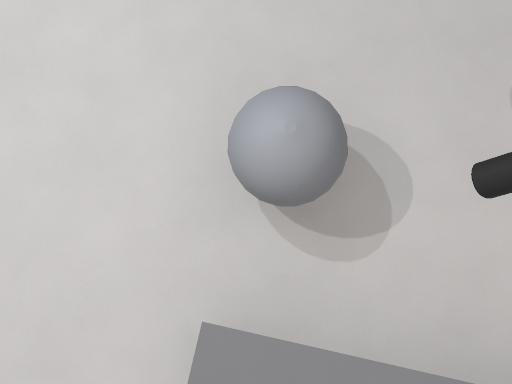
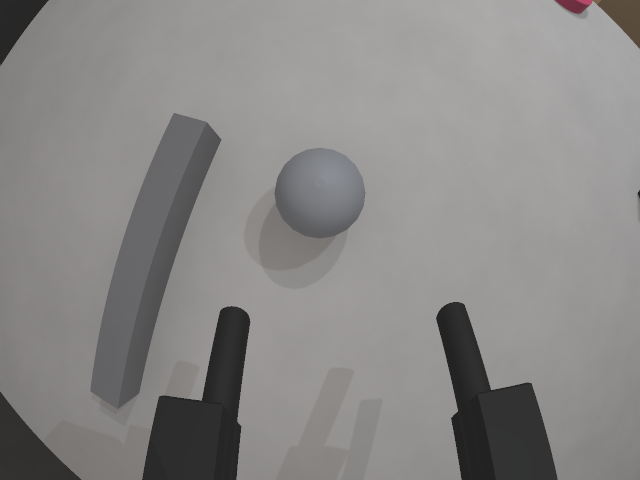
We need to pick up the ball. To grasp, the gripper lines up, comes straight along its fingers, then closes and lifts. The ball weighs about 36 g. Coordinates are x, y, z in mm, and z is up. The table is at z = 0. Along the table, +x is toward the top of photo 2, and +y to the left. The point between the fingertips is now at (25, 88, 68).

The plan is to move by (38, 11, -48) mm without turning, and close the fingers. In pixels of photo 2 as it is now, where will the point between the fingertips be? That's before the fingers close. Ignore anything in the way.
(318, 231)

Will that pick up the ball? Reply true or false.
false
